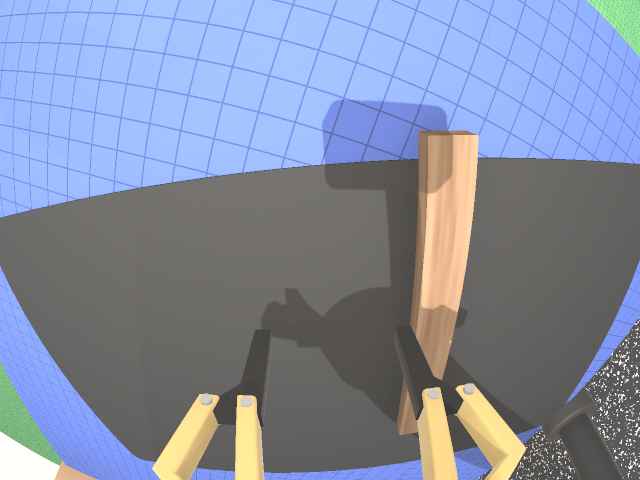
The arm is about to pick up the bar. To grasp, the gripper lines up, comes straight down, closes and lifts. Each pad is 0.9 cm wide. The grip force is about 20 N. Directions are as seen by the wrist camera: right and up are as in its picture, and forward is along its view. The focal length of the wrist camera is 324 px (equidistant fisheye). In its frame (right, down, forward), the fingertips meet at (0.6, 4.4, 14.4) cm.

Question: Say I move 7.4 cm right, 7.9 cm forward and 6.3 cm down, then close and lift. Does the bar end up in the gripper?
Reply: No

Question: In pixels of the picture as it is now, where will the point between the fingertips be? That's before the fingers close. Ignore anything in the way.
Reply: (425, 380)

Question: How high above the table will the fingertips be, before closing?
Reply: 1.9 cm
